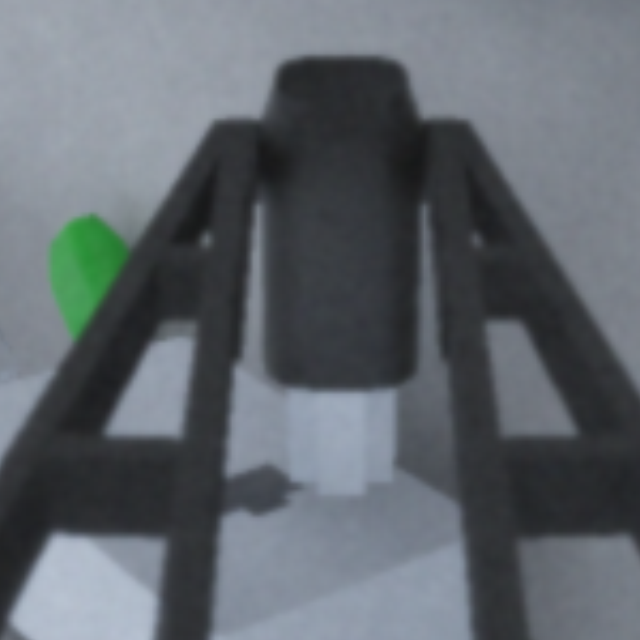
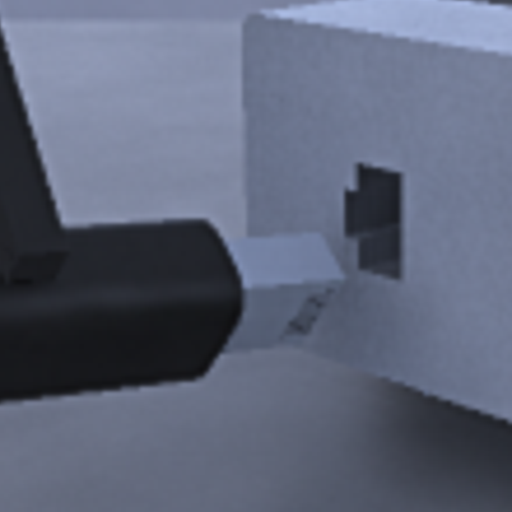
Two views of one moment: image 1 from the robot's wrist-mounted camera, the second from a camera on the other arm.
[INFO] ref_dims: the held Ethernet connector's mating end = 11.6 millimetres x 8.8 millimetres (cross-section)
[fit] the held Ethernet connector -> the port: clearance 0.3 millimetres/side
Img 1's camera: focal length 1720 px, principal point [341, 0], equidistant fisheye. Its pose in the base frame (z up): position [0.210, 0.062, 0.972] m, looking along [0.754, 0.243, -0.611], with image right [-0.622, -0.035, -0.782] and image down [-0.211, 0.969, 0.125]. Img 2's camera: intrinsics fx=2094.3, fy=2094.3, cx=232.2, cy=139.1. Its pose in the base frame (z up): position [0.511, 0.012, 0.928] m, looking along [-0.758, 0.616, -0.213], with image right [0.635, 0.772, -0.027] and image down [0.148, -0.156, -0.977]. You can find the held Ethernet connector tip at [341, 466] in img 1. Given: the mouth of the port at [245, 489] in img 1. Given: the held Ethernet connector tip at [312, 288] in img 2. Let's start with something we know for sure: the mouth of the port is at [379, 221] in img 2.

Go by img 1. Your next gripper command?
Swing the held Ethernet connector's rear end 2° to the right and 8° further from the camera, pivoting on its tip. Roll it 38° anticlockwise, as seen from its rear end. Shift the held Ethernet connector 10.9 mm to the left. Then guide it straight in.
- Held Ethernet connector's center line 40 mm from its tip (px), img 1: [341, 155]
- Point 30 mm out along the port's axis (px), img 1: [249, 250]
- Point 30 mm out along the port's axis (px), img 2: [160, 275]
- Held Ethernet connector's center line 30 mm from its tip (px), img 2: [79, 310]
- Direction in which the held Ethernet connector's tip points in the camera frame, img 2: [0.82, -0.03, 0.57]
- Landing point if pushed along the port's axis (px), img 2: [337, 282]
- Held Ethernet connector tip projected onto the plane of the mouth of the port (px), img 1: [340, 494]
